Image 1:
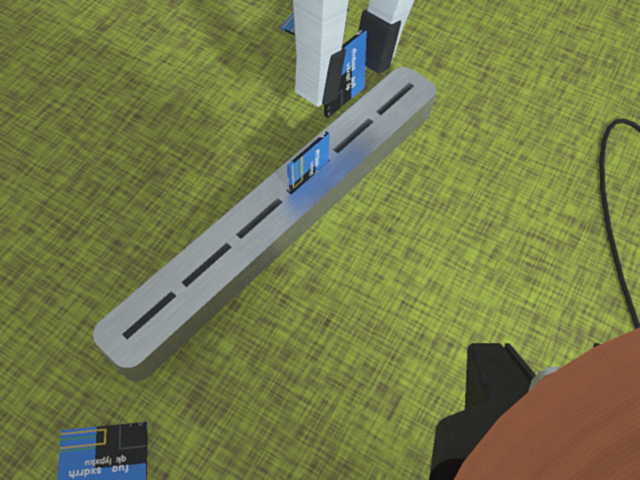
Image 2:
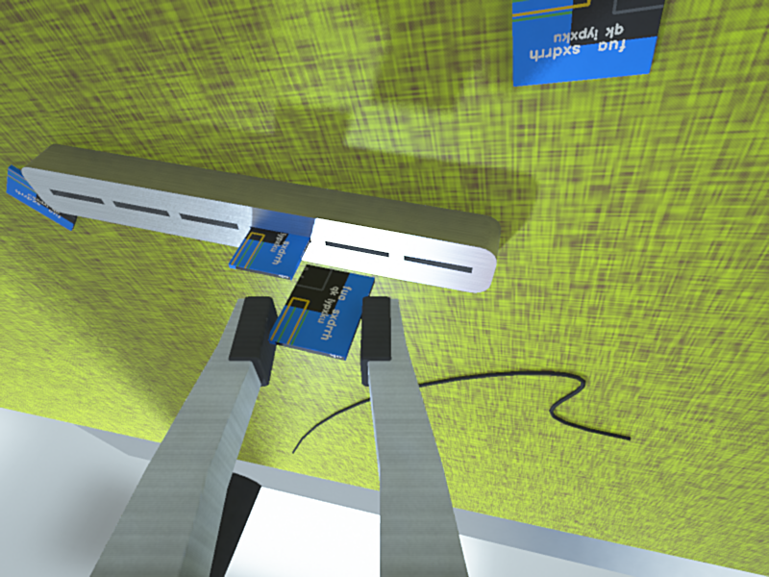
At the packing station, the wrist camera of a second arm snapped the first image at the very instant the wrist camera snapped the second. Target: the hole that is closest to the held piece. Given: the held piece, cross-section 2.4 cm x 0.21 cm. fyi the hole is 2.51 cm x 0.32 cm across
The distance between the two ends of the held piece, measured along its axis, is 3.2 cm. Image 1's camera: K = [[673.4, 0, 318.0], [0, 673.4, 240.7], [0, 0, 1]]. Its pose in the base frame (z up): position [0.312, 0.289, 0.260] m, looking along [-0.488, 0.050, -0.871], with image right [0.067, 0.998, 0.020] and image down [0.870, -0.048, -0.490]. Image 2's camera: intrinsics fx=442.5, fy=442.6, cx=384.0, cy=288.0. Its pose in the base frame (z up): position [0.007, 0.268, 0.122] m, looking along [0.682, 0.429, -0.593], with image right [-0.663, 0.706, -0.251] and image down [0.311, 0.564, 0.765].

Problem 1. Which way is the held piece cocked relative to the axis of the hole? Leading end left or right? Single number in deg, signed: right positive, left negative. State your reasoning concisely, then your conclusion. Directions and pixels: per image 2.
Leading end at (340, 272)
30 mm back along its center line: (308, 344)
If it were straight, that would be at (309, 348)
The difference has a component of 2.2 px left
At about 3.43 px/mm, that's 2.2 / 3.43 = 0.6 mm
Its rear end leans asin(0.6 / 30) = 1° that way, so its leading end points right
Final answer: 1
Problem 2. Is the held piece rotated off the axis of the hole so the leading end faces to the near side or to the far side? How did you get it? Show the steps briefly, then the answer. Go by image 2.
If it were straight, the held piece would be seen about 54° from end-on
It's seen about 50° from end-on
Its rear end leans 54 - 50 = 4° to the near side, so its leading end points to the far side
Final answer: far side
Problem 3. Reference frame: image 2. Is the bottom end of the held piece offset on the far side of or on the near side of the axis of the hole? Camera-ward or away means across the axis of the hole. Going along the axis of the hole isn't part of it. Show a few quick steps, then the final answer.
Image 2: leading end at (340, 272), hole at (356, 249)
Image 1: leading end at (344, 101), hole at (353, 135)
Let g be the gap along the axis, d the offset away from image 2's camera, and s the offset to the right in image 2
s ≈ -2.1 mm
In image 2 it looks 9.2 mm out along the axis: 0.77 g + 0.64 d + 0.01 s = 9.2
In image 1 it looks 14.1 mm out along the axis: 0.62 g - 0.64 d + 0.45 s = 14.1
Solving: g = 17.5 mm, d = -6.6 mm
Final answer: near side
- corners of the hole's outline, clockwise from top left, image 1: (332, 149), (368, 118), (373, 121), (337, 153)
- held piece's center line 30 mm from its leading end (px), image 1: (344, 49)
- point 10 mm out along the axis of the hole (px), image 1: (355, 121)
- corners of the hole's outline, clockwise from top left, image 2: (324, 240), (389, 252), (389, 258), (325, 246)
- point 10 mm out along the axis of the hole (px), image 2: (348, 269)
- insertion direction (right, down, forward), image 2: [0.25, -0.77, 0.59]
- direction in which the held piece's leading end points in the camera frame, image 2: [0.25, -0.72, 0.64]
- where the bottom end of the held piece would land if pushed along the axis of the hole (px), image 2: (355, 236)
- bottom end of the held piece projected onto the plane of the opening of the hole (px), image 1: (342, 127)
